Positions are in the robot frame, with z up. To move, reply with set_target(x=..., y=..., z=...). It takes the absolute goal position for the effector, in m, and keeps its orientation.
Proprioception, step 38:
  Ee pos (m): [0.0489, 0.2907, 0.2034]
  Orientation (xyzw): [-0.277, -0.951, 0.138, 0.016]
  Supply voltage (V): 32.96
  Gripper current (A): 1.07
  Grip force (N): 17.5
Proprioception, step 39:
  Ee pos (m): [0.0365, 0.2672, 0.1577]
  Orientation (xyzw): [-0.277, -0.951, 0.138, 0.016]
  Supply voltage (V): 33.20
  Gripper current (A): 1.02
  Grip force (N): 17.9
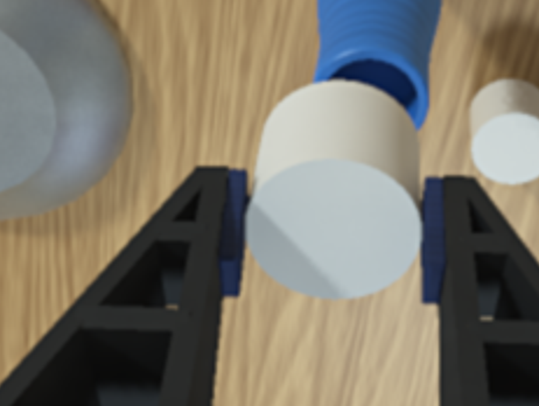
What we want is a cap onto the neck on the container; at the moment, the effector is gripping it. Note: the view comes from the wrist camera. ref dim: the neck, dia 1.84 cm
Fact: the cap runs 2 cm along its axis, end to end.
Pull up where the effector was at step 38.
[0.0489, 0.2907, 0.2034]
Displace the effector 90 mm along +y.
set_target(x=0.0365, y=0.3572, z=0.1577)
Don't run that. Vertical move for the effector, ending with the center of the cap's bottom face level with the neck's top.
set_target(x=0.0365, y=0.2672, z=0.1432)
